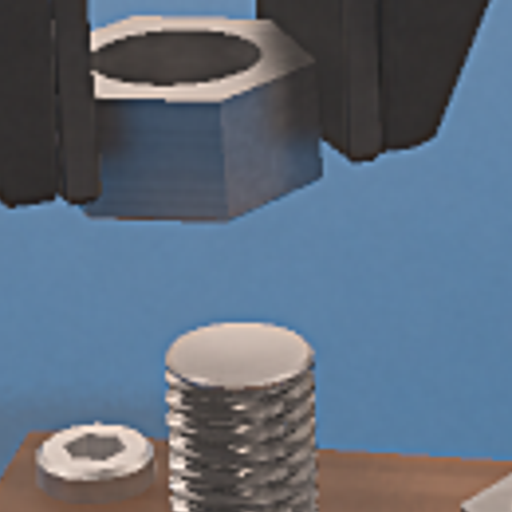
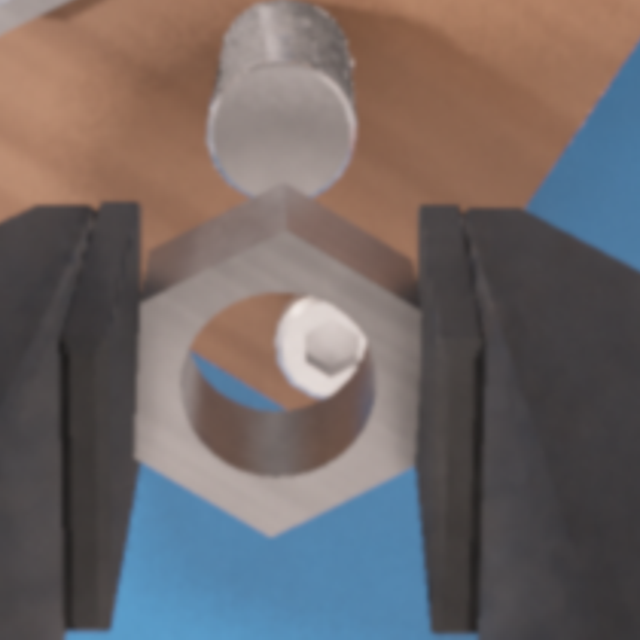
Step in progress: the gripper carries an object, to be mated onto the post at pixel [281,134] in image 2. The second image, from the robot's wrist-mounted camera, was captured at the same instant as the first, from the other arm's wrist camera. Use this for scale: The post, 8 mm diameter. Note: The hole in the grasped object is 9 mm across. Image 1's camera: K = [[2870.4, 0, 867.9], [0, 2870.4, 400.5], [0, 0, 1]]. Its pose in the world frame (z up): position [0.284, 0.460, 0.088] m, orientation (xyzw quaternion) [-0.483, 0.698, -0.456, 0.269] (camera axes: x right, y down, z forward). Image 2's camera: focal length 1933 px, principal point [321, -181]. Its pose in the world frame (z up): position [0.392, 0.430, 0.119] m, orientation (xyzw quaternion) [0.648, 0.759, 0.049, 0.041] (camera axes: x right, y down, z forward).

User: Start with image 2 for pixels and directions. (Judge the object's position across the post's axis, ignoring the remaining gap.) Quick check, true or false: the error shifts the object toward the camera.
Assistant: False
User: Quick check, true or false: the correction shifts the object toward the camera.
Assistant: True
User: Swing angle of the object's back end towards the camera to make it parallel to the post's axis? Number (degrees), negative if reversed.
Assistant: 1
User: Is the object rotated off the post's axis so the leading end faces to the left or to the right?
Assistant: left
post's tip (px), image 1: [239, 351]
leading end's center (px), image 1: [185, 177]
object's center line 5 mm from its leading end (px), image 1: [178, 89]
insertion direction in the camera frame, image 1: [-0.06, 0.90, 0.44]
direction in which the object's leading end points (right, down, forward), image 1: [-0.03, 0.90, 0.44]
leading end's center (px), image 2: [277, 324]
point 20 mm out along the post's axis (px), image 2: [272, 272]
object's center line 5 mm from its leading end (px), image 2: [278, 368]
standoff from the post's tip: 7.1 mm
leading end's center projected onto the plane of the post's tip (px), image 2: [280, 272]
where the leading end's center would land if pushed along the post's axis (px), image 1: [190, 297]
